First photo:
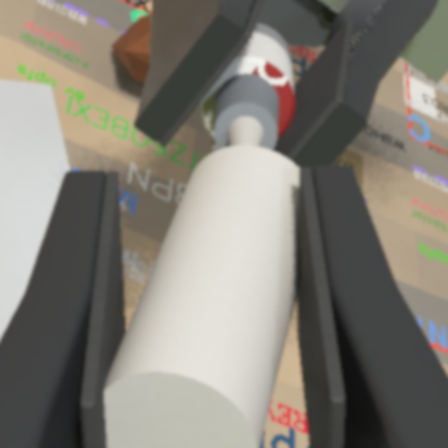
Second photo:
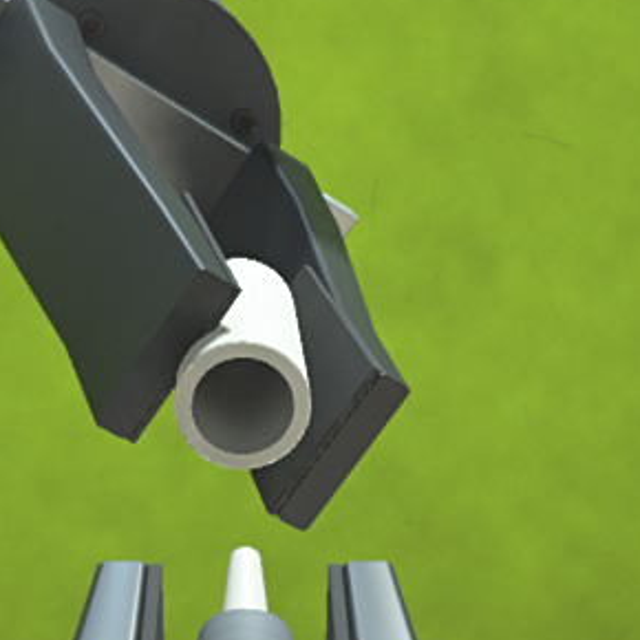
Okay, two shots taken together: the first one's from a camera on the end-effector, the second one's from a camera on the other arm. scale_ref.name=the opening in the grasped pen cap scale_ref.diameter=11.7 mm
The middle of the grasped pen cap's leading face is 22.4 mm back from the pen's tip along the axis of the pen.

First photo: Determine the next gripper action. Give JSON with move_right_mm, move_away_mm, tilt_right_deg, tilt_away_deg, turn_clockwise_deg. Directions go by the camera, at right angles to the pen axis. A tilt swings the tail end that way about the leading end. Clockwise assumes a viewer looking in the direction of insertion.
{"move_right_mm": -1.2, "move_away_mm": 1.3, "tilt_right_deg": 10, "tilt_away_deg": -17, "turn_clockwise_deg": 0}
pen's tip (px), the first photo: (244,155)
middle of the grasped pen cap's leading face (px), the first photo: (252,200)
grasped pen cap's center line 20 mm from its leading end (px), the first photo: (215,311)
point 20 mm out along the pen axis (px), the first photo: (242,203)
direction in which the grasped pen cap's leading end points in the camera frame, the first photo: [0.22, -0.39, 0.89]
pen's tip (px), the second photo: (244,558)
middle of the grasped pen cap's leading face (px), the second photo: (242,406)
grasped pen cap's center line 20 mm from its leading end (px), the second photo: (240,353)
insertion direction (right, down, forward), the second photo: [0.00, 0.58, -0.81]
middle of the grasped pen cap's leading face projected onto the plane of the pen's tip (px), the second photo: (242,546)
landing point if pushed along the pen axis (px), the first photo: (253,146)
